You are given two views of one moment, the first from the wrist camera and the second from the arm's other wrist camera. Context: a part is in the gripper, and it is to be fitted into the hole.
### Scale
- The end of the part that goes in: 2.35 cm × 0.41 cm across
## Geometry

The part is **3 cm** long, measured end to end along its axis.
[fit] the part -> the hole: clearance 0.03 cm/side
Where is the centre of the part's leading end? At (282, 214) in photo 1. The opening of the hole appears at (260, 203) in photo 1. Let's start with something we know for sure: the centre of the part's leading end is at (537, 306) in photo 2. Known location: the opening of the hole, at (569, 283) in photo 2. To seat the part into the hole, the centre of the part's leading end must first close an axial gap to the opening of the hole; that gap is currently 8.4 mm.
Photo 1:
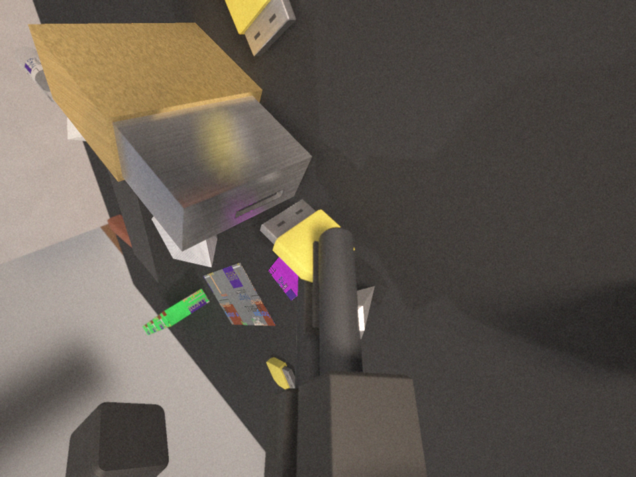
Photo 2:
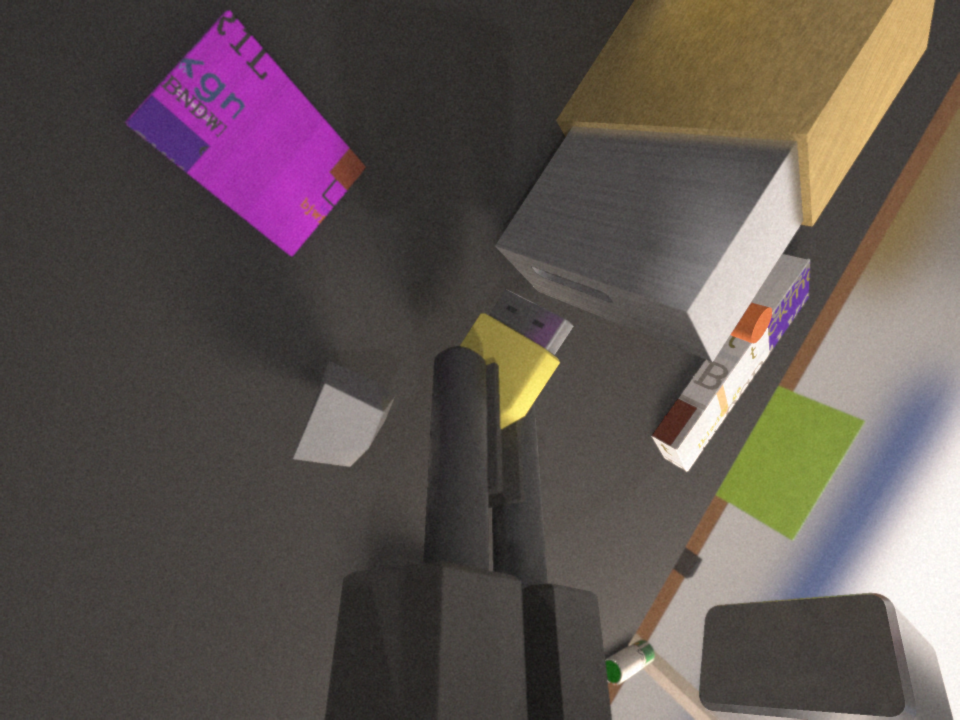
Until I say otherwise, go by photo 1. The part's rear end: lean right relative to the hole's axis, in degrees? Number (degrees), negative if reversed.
4

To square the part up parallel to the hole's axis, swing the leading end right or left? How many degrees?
Right, 4 degrees

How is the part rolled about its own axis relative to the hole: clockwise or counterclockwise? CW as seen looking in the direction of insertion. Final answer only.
Counterclockwise

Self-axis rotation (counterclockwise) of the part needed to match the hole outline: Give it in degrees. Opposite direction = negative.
-2

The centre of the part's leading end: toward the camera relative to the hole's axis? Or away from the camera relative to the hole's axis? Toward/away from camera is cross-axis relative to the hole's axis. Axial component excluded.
Away

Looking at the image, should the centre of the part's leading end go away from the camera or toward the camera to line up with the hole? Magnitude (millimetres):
Toward, 2.8 mm
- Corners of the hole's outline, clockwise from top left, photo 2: (530, 266), (605, 293), (613, 303), (539, 275)
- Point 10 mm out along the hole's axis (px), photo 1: (276, 221)
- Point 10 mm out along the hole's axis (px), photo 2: (547, 317)

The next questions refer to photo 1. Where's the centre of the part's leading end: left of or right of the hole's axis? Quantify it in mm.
Right, 3.6 mm
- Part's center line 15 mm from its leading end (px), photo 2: (505, 356)
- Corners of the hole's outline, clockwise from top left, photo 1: (236, 211), (284, 189), (281, 196), (234, 218)
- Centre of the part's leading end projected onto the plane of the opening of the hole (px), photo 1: (268, 199)
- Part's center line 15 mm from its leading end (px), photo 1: (308, 239)
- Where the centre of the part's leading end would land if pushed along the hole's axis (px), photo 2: (555, 278)

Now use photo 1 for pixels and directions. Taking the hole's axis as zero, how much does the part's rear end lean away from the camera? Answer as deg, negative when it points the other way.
-1
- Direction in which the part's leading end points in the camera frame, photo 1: [-0.71, -0.67, 0.20]

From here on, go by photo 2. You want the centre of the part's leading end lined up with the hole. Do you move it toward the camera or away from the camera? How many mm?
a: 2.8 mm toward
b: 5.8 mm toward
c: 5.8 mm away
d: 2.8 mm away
a

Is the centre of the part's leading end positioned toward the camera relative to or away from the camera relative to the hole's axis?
Away
